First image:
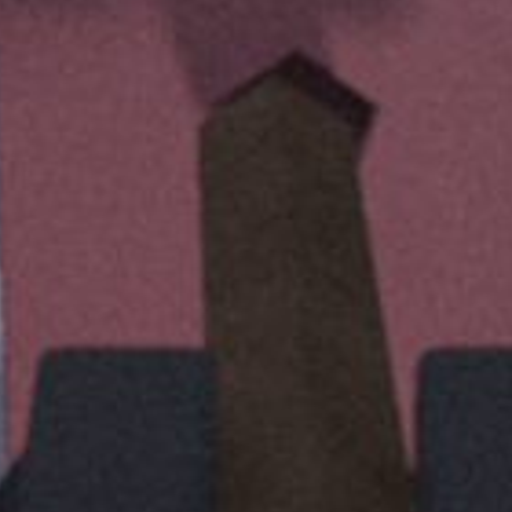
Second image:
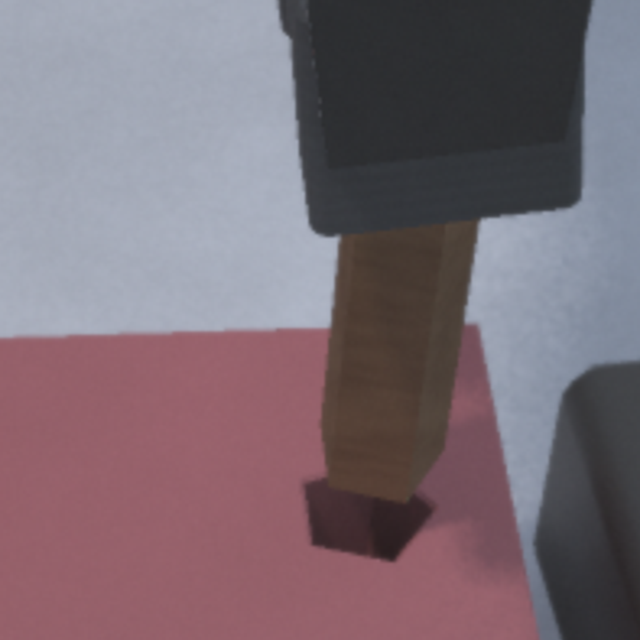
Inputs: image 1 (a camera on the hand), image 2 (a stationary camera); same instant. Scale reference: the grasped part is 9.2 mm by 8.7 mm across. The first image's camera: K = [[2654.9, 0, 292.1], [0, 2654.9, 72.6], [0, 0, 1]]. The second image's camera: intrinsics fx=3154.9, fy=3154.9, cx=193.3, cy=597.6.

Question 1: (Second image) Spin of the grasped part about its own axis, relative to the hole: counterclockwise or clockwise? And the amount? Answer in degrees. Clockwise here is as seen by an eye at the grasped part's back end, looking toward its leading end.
0°
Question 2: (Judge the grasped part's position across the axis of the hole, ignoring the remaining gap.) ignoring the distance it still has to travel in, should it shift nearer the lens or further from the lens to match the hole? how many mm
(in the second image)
nearer the lens, 1.3 mm
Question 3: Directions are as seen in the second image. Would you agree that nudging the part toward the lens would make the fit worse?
No
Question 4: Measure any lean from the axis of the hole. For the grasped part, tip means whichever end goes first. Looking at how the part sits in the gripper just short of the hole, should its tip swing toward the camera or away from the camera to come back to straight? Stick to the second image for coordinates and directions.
Its tip should swing 5° toward the camera.
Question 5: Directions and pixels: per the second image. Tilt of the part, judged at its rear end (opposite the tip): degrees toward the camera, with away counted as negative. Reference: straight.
5°
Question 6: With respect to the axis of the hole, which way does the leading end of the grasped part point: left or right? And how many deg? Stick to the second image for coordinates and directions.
0°
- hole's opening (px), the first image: x=296, y=131
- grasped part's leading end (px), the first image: x=273, y=149
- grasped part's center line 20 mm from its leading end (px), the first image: x=288, y=299
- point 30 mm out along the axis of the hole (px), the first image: x=271, y=350
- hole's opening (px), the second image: x=364, y=509
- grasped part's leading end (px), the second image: x=378, y=452
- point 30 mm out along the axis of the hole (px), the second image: x=401, y=208
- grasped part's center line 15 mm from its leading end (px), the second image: x=394, y=320
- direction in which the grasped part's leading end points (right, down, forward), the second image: [-0.03, 0.56, 0.83]
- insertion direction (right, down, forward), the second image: [-0.04, 0.63, 0.77]
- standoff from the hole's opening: 4.8 mm
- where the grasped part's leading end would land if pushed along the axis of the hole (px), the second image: x=372, y=496
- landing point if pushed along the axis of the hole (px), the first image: x=277, y=119
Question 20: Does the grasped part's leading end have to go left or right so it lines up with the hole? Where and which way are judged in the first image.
right
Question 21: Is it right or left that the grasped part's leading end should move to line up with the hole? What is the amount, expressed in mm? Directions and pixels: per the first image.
1.3 mm right
